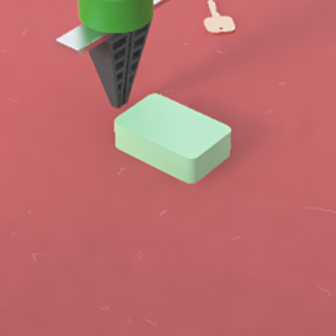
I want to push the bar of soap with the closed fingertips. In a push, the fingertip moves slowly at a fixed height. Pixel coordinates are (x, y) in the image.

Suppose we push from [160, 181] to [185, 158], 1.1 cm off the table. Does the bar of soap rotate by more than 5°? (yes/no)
yes
